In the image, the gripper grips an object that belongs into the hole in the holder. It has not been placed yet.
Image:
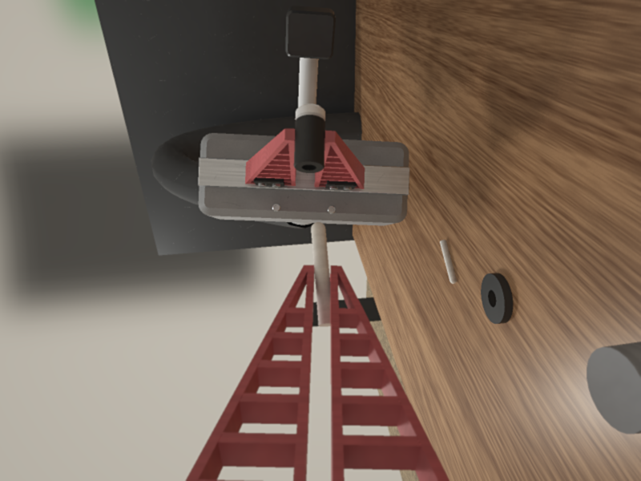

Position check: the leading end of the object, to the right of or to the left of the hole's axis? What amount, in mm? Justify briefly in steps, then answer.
Tip at [317, 222], hole at [309, 167]
Gap along the axis ≈ 21.7 mm
Pushed straight in, it lands at [318, 166]
Its miss has a component of 9.9 px to the right
Scale that way ≈ 2.68 px/mm
Offset = 9.9 / 2.68 = 3.7 mm
Answer: 3.7 mm right

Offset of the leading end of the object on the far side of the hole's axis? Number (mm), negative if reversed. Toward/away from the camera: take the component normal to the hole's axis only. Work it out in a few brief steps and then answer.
Tip at [317, 222], hole at [309, 167]
Gap along the axis ≈ 21.7 mm
Pushed straight in, it lands at [318, 166]
Its miss has a component of 1.0 px nearer to the camera
Scale that way ≈ 1.1 px/mm
Offset = 1.0 / 1.1 = 0.9 mm
Answer: -0.9

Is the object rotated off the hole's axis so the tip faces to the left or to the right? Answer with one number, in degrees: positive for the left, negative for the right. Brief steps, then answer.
Tip at [317, 222]
30 mm back along its center line: [324, 304]
If it were straight, that would be at [316, 306]
The difference has a component of 8.3 px to the right
At about 2.95 px/mm, that's 8.3 / 2.95 = 2.8 mm
Its rear end leans asin(2.8 / 30) = 5° that way, so its tip points to the left
Answer: 5

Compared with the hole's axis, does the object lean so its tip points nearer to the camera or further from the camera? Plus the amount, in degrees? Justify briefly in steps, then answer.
If it were straight, the object would be seen about 73° from end-on
It's seen about 65° from end-on
Its rear end leans 73 - 65 = 8° nearer to the camera, so its tip points further from the camera
Answer: 8° further
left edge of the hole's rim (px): [301, 167]
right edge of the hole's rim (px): [316, 167]
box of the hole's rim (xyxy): [301, 164, 316, 170]
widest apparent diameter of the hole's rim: 15 px
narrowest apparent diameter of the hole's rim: 6 px
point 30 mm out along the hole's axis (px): [306, 245]
